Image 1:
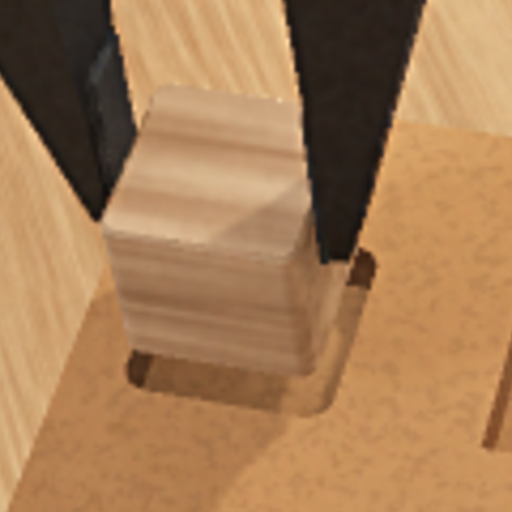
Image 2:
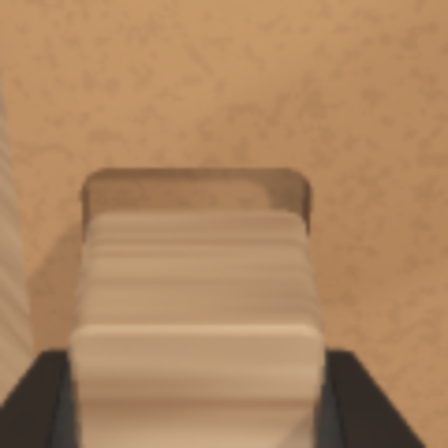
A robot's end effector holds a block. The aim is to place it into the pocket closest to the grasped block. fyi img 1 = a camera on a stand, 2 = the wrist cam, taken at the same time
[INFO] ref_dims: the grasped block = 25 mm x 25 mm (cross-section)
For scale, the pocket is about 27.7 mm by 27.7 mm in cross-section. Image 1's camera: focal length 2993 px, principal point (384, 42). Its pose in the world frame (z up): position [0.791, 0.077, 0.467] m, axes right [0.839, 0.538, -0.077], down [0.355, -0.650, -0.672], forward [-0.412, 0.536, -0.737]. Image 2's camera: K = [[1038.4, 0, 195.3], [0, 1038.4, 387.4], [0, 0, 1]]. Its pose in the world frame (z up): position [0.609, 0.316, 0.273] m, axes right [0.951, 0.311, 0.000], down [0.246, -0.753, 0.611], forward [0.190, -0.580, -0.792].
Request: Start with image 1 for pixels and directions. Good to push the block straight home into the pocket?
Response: Yes. It's lined up and straight, so push it straight in.

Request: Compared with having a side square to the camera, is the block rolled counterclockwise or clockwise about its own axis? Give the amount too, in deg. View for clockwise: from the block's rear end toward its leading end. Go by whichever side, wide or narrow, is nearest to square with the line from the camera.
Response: 25° clockwise

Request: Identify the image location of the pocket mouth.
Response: (252, 317)

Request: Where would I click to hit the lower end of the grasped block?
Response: (246, 289)

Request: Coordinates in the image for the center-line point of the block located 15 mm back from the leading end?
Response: (232, 215)

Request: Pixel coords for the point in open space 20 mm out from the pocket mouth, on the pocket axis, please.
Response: (234, 220)

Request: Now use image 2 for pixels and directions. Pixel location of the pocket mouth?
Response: (196, 269)

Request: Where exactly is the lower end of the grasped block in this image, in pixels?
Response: (196, 301)

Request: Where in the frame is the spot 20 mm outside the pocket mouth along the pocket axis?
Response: (196, 363)

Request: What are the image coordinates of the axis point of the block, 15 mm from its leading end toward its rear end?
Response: (196, 376)

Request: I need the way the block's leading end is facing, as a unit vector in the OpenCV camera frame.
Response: [0.00, -0.61, 0.79]

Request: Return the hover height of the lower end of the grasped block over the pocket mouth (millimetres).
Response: 6.6

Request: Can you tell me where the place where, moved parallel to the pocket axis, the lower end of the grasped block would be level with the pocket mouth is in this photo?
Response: (196, 272)

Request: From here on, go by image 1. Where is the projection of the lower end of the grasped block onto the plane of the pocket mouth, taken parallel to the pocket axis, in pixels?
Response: (251, 320)
